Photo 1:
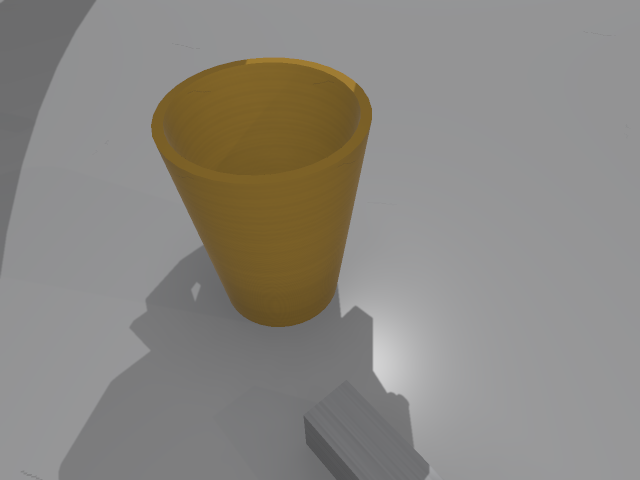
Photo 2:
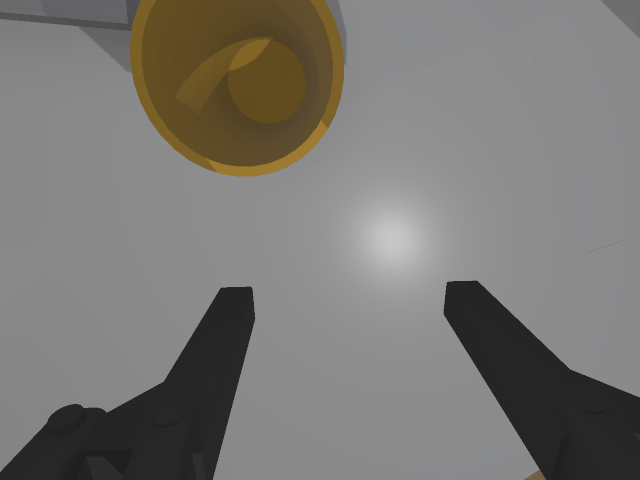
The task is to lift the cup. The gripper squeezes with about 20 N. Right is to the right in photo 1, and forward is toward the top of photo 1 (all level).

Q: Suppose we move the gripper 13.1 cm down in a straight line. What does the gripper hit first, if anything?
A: The table
